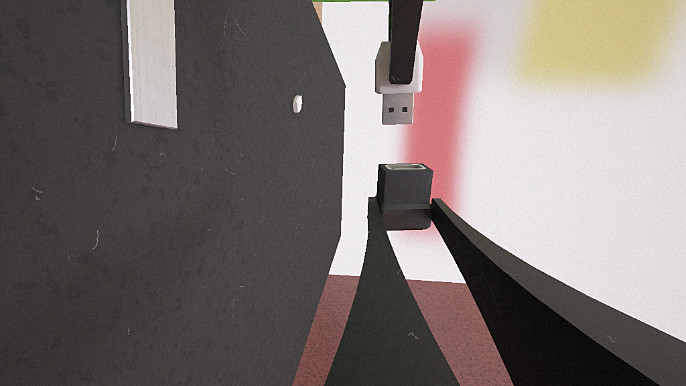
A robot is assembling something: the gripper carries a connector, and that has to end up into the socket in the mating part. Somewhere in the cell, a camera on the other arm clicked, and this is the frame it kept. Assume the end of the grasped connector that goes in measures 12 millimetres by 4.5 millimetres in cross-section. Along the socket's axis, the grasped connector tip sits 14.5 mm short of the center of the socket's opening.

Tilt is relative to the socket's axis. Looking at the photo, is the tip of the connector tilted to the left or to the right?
To the right.

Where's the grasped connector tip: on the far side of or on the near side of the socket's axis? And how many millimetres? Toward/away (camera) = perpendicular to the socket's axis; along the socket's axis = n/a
13.0 mm to the far side

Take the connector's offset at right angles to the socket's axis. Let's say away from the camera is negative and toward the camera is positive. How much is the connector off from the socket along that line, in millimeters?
-13.0 mm
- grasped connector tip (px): [397, 123]
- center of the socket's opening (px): [405, 166]
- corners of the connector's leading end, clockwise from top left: [381, 123], [411, 122], [412, 124], [382, 124]
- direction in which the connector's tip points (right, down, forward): [0.03, 0.93, 0.36]
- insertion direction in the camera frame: [-0.02, 0.94, 0.33]
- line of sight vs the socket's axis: 76°
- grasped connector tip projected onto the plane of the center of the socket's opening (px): [394, 158]
